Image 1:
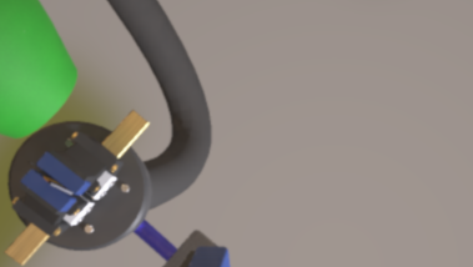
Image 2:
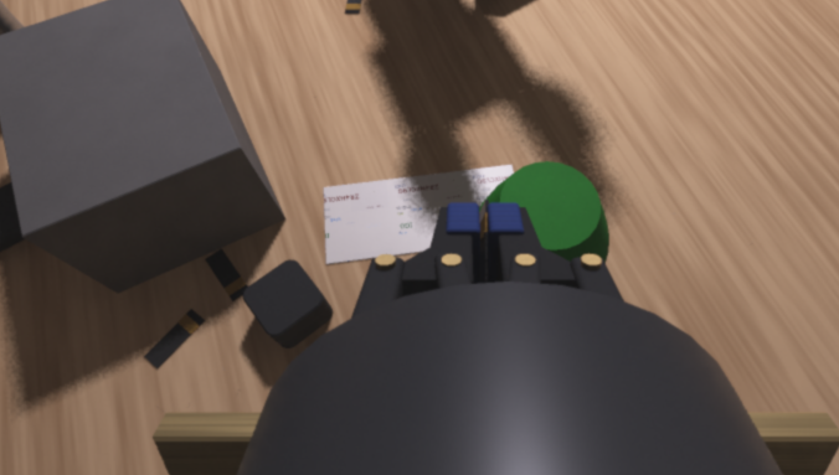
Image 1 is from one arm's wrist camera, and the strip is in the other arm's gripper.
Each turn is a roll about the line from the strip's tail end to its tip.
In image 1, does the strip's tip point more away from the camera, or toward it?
toward
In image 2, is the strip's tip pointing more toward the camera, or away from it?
away
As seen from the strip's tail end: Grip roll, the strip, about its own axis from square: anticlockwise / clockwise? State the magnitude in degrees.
clockwise, 9°
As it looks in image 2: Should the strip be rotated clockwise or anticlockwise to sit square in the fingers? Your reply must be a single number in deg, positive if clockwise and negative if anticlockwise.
-9
